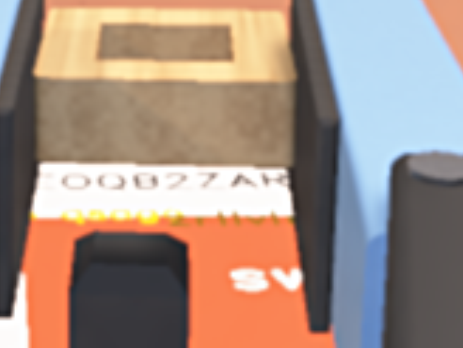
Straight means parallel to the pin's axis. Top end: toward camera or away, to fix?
toward
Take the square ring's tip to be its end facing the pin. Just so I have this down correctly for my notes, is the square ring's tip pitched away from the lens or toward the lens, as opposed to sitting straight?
Toward
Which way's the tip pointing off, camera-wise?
Toward the camera.
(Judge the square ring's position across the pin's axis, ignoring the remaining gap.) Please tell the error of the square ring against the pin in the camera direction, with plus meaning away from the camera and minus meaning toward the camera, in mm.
+9.0 mm
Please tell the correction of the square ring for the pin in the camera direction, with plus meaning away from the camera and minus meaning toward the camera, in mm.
-9.0 mm
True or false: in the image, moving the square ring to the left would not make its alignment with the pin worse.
True
